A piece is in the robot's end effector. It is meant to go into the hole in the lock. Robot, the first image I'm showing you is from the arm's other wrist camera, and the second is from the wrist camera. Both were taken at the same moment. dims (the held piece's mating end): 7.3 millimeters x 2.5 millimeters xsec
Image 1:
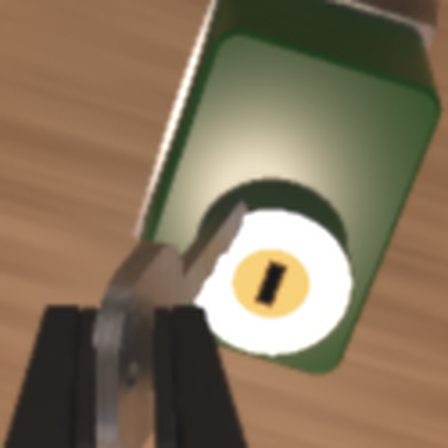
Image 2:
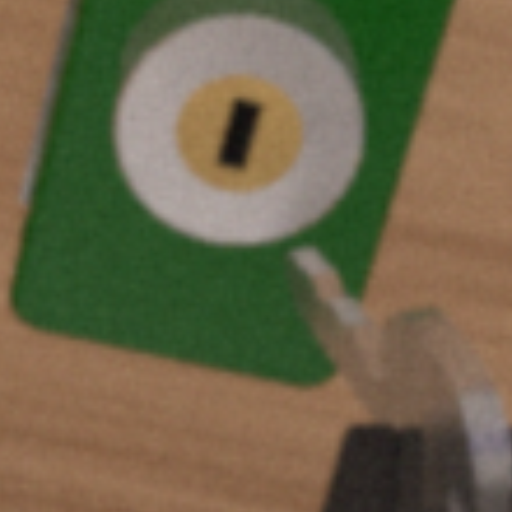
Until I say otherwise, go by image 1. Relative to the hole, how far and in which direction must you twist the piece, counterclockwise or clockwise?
Twist it 17° clockwise.

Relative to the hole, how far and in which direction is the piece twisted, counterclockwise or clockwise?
It's twisted 17° counterclockwise.

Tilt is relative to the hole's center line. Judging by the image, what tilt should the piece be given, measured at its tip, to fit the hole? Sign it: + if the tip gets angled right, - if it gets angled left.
-15°

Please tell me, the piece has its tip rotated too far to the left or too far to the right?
Too far to the right.

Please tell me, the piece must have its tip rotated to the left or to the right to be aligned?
To the left.

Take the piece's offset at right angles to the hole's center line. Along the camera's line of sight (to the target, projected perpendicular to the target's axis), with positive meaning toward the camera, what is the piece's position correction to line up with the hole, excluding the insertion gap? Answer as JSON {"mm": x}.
{"mm": -13.5}

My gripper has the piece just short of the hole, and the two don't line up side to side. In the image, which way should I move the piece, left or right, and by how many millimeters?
Right, 5.5 mm
